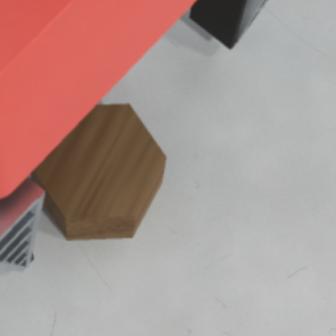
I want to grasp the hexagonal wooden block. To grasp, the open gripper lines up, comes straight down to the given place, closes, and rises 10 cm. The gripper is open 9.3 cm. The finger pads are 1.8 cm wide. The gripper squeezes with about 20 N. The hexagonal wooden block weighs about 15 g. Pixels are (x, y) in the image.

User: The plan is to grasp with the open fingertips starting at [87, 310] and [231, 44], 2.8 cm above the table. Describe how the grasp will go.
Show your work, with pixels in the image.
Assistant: Way in: clear.
Between the pads: nothing. They close 0.6 cm short of it.
Answer: The fingers miss it, and close on air.
